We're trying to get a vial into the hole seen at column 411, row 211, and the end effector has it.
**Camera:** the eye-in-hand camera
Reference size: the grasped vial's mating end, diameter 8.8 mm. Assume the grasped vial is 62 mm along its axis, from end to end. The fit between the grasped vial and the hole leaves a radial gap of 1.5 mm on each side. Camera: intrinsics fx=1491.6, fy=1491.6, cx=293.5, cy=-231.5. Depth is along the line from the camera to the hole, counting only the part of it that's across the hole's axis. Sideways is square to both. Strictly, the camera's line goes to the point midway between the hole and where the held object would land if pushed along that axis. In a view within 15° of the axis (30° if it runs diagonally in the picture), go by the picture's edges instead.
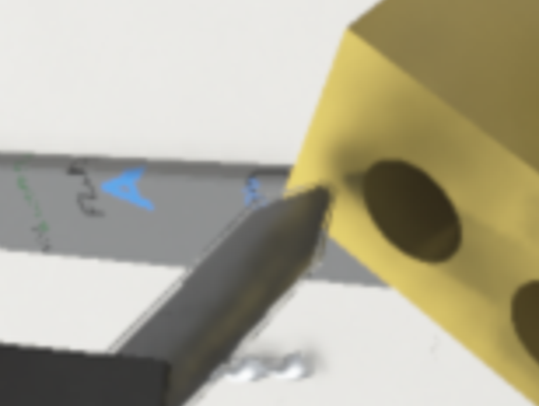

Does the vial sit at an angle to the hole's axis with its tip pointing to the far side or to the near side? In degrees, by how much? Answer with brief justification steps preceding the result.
Tip at [327, 189]
20 mm back along its center line: [211, 312]
If it were straight, that would be at [198, 307]
The difference has a component of 5.8 px to the near side
At about 6.03 px/mm, that's 5.8 / 6.03 = 1.0 mm
Its rear end leans asin(1.0 / 20) = 3° that way, so its tip points to the far side
Final answer: 3° to the far side
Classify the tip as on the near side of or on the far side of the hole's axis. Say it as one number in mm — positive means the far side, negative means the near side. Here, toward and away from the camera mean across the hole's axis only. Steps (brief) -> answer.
Tip at [327, 189], hole at [411, 211]
Gap along the axis ≈ 2.3 mm
Pushed straight in, it lands at [341, 176]
Its miss has a component of 29.1 px to the far side
Scale that way ≈ 6.34 px/mm
Offset = 29.1 / 6.34 = 4.6 mm
Final answer: +4.6
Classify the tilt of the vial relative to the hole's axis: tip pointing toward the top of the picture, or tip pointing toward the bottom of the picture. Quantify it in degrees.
3° up
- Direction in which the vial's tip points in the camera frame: [0.54, -0.35, 0.76]
